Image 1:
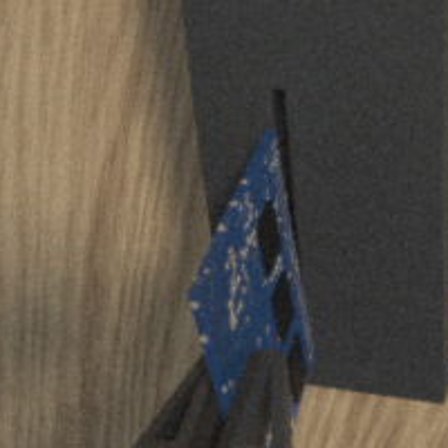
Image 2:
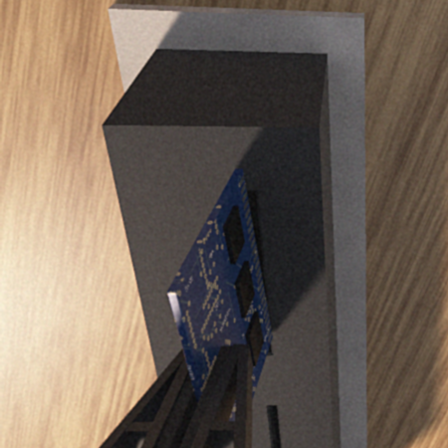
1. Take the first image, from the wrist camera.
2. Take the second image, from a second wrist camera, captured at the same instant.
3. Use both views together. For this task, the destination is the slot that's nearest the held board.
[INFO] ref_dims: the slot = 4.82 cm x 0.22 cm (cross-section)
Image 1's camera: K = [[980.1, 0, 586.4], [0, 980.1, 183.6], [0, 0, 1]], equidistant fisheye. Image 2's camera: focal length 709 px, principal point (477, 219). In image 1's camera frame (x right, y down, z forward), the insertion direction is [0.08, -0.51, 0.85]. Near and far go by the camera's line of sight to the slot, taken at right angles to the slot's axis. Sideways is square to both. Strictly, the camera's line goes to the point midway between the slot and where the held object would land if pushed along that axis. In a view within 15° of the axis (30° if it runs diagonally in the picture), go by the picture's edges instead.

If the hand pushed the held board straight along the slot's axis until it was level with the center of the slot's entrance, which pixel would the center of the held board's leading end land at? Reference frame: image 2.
(255, 257)

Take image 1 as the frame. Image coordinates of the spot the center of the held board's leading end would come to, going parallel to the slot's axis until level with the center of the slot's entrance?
(292, 246)

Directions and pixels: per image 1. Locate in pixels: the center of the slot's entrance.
(287, 216)

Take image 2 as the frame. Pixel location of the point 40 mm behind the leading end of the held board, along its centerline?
(205, 382)

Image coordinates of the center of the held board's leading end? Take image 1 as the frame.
(291, 248)

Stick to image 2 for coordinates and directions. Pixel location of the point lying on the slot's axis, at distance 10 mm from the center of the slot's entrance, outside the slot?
(254, 305)

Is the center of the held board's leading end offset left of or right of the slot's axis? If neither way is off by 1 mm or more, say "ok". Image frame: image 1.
right

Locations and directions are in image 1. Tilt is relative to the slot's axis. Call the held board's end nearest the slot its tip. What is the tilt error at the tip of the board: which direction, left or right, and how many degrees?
Left, 6°

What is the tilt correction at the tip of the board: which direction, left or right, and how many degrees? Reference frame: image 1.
Right, 6°

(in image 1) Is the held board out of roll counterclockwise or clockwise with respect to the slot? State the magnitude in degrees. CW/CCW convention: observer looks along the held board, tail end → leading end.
counterclockwise, 4 degrees

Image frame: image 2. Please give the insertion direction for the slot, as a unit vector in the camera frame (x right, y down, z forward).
[-0.14, -0.53, 0.83]

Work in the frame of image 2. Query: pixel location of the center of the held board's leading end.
(255, 258)

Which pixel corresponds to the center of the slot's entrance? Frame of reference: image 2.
(259, 279)

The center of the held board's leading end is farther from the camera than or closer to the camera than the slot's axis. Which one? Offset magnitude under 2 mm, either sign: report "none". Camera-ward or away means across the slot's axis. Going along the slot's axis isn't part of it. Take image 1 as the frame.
farther

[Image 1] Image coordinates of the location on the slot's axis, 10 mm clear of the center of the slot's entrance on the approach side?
(268, 249)

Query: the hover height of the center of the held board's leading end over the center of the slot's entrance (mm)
0.5 mm

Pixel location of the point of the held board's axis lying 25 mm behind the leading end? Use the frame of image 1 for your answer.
(258, 341)

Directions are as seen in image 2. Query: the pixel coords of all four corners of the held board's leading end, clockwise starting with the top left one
(235, 169), (243, 169), (272, 334), (266, 334)

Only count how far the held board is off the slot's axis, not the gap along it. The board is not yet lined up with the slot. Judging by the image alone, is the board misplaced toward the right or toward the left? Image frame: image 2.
Toward the left

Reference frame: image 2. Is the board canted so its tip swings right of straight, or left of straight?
Right

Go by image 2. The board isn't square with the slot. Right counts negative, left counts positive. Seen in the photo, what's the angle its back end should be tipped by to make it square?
-6°

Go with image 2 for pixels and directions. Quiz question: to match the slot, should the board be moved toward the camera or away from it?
Away from it

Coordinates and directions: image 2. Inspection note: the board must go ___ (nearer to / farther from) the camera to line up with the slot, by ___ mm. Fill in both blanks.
Farther from, 6.2 mm
